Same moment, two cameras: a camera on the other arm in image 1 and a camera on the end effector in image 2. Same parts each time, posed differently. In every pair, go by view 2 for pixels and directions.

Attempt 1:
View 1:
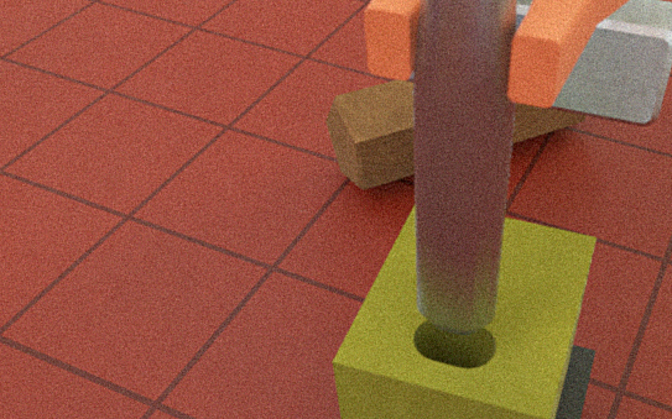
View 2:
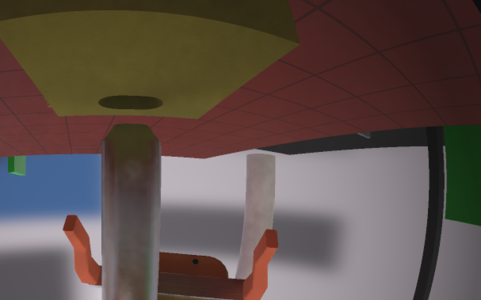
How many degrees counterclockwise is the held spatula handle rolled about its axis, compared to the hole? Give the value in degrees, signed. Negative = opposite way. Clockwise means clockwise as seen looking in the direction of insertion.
0
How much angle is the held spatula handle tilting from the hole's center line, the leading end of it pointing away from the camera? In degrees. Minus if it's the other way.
0
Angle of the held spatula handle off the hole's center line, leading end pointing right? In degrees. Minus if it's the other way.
0
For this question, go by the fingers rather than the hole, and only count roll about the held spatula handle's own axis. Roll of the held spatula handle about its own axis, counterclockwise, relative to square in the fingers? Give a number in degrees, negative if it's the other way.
0
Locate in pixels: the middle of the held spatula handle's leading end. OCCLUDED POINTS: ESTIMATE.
[131, 126]
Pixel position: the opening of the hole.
[130, 103]

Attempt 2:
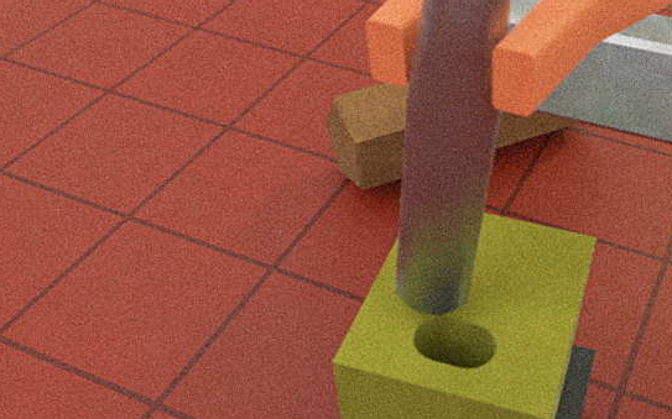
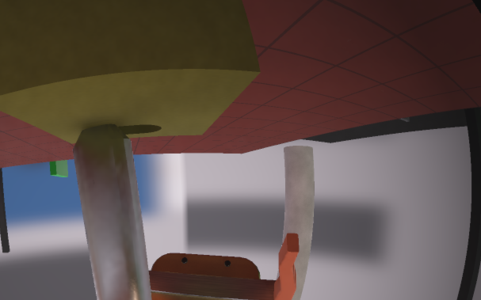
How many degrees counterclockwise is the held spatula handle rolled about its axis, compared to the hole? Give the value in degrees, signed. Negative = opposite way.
10
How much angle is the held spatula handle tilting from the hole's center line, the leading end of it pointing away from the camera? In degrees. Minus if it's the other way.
0
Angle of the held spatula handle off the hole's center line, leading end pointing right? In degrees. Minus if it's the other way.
-5
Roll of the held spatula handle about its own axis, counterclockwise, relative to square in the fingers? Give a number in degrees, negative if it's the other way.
19
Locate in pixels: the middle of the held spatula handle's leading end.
[98, 128]
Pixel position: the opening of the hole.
[131, 130]

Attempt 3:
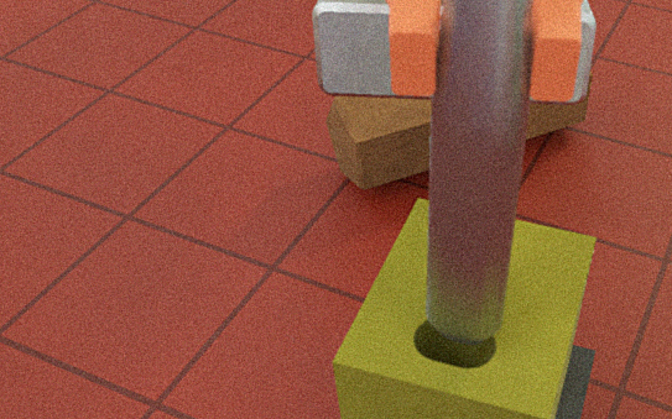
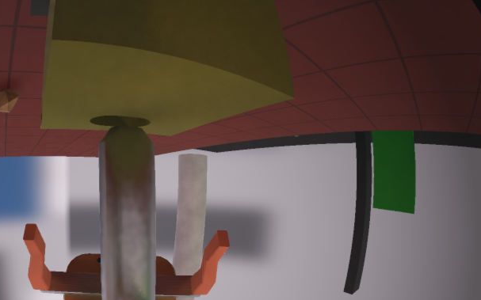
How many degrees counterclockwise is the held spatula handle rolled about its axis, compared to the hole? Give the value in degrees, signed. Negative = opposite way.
0
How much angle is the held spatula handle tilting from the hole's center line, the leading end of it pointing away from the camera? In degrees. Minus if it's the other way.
4
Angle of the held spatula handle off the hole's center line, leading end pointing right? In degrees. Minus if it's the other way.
-1
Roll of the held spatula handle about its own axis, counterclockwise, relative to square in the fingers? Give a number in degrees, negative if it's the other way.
-15
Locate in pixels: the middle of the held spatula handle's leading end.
[126, 129]
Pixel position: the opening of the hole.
[120, 121]

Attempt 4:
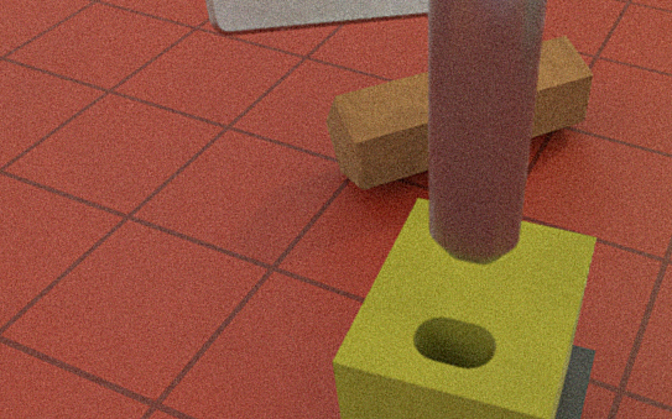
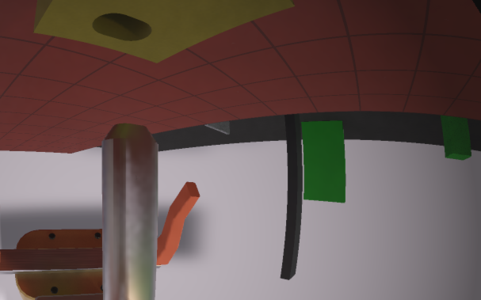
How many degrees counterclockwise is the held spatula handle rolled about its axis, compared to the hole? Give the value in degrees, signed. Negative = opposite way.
2
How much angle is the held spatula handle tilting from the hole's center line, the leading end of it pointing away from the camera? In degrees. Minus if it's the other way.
0
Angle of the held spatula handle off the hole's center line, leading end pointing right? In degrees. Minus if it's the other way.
0
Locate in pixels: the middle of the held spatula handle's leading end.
[130, 126]
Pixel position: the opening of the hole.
[122, 28]
